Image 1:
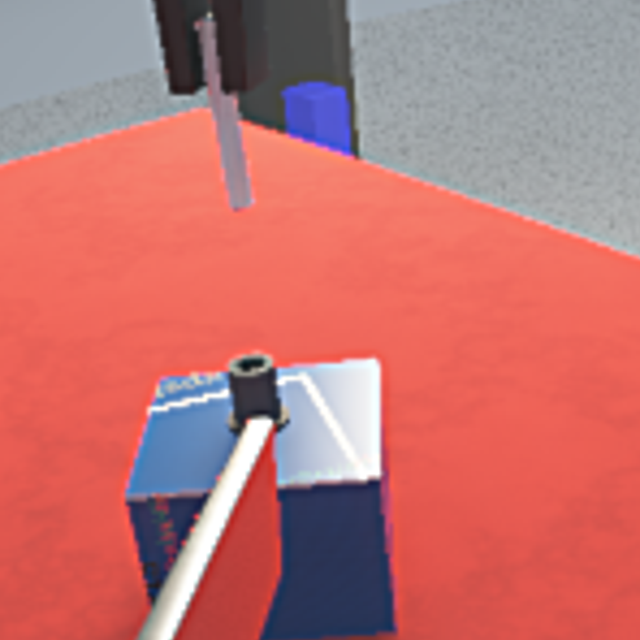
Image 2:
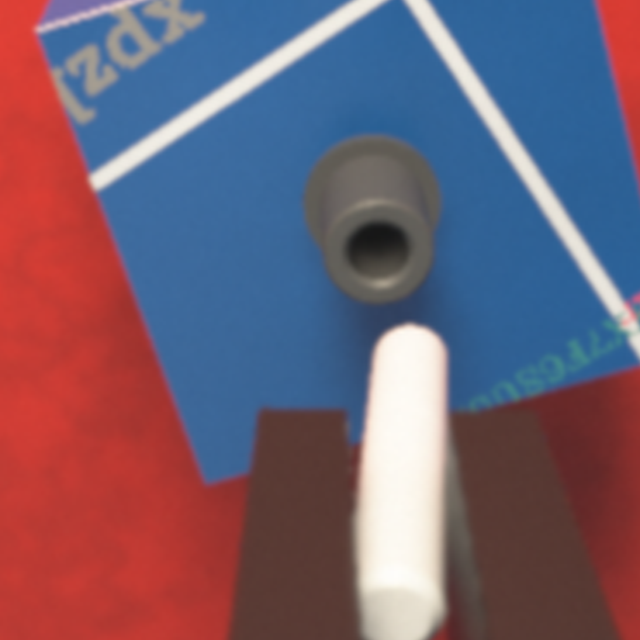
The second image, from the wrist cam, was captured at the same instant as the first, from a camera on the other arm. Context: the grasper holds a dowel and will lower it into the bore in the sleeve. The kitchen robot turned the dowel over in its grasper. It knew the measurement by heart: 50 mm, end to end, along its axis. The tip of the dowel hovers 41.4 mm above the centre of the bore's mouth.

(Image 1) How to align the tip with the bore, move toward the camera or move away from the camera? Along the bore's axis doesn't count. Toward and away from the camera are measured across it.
toward
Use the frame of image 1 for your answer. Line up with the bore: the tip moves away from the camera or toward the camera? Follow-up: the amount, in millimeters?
toward, 5.4 mm
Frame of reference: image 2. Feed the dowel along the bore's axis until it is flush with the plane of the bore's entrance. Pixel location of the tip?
(386, 203)
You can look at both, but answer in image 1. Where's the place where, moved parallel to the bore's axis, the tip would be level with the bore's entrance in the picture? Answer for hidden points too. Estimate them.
(261, 353)
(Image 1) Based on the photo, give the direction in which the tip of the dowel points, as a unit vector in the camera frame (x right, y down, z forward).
[0.11, 0.91, 0.40]
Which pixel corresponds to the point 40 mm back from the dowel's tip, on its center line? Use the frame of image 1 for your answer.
(215, 54)
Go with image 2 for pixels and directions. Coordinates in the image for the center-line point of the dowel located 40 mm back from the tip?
(398, 552)
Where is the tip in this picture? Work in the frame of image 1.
(242, 208)
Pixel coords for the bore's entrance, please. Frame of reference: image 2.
(378, 254)
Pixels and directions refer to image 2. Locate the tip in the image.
(410, 358)
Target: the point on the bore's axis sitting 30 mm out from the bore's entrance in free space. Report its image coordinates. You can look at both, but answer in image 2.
(394, 365)
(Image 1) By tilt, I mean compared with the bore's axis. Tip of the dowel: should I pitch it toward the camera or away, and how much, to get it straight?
Away, 6°
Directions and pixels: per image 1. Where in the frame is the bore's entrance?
(250, 363)
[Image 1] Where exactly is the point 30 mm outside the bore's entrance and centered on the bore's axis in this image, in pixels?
(235, 258)
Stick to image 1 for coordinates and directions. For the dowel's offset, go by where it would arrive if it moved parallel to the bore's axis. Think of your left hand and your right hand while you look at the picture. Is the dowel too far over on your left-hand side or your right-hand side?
It's too far over on the right-hand side.
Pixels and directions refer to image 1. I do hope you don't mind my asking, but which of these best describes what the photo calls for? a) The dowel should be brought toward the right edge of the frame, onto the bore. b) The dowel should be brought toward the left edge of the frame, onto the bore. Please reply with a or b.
b
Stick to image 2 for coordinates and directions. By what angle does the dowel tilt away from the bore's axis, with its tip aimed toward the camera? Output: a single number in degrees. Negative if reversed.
-5
